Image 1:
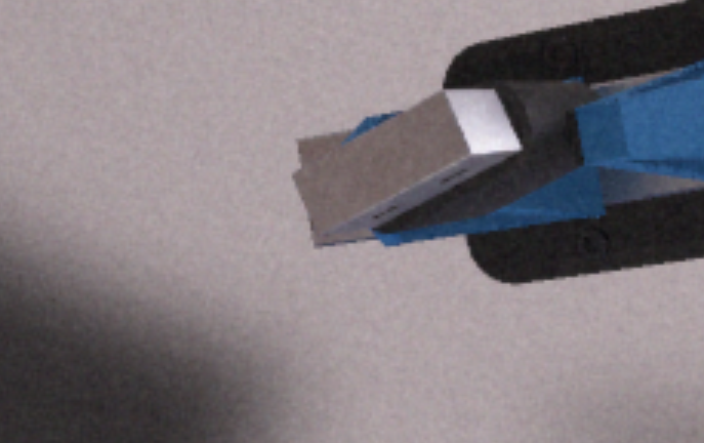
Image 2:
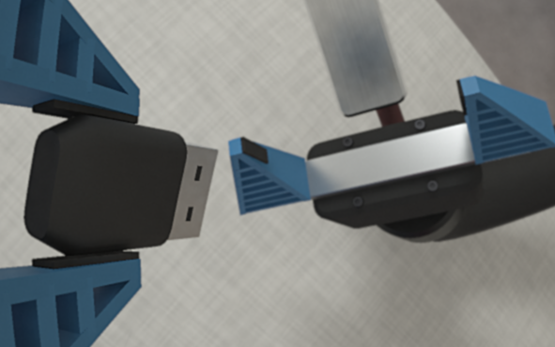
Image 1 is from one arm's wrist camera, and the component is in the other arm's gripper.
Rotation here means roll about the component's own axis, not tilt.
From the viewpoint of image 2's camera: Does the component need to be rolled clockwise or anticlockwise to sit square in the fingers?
Anticlockwise
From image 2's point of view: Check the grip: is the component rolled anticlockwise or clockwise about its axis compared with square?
Clockwise
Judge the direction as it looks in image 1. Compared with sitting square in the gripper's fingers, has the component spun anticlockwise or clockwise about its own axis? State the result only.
Anticlockwise
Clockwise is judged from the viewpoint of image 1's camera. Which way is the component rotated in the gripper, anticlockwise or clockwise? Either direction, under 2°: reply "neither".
Anticlockwise
